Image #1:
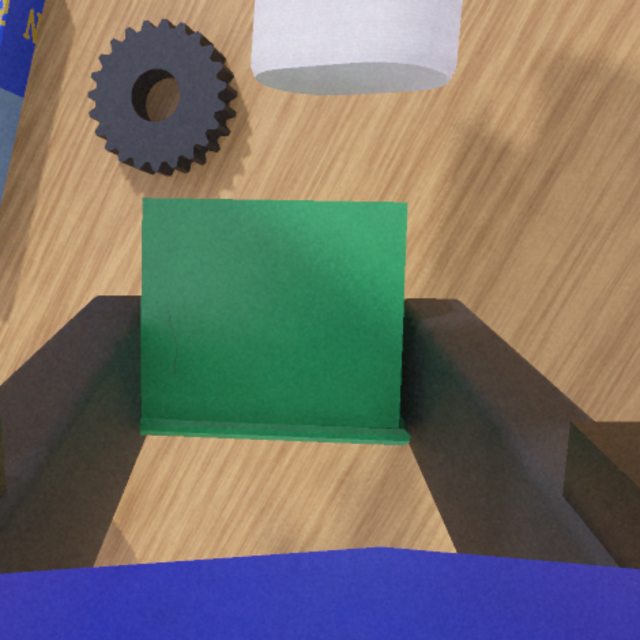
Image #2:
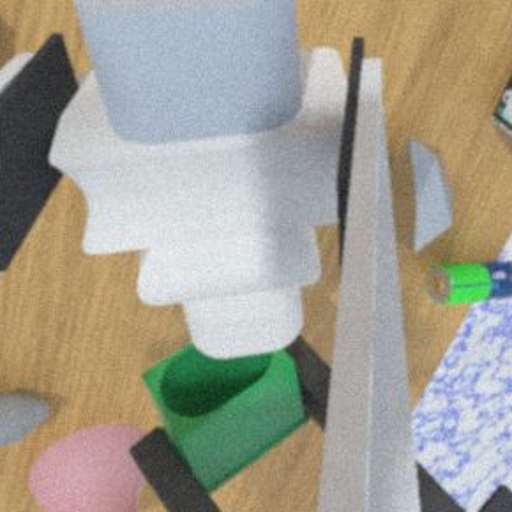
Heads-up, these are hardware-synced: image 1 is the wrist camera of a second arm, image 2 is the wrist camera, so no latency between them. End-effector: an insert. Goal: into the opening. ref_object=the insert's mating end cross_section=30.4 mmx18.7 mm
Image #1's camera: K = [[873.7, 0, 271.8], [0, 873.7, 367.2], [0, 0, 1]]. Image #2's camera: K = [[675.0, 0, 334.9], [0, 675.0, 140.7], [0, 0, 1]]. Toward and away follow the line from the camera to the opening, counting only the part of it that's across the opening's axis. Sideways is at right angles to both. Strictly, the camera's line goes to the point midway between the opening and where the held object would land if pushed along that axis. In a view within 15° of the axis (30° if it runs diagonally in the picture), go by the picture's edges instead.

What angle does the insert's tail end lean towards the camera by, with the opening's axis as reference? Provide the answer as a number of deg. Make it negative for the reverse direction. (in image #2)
-1
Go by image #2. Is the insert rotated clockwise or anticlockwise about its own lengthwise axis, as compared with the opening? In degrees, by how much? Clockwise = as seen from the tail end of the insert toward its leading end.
Clockwise, 28°
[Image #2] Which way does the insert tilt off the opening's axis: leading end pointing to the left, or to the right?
Left
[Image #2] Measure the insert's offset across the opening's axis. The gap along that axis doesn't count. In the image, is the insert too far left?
No
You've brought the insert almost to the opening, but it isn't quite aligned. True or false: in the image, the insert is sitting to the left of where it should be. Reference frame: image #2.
False
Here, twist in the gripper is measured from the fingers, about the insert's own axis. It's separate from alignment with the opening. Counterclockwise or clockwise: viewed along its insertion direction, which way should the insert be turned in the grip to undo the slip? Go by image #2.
It should be turned clockwise in the grip.
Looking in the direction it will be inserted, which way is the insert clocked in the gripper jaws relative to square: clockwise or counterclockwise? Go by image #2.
Counterclockwise
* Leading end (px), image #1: [349, 80]
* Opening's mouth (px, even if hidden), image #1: [280, 207]
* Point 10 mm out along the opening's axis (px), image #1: [282, 140]
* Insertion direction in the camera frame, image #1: [-0.02, 0.99, 0.10]
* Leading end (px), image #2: [247, 327]
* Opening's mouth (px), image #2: [217, 368]
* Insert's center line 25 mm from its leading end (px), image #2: [236, 265]
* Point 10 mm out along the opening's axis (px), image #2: [210, 348]
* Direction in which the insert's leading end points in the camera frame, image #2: [0.03, 0.78, 0.62]
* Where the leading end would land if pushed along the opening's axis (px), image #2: [256, 362]
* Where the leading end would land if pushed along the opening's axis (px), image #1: [345, 205]
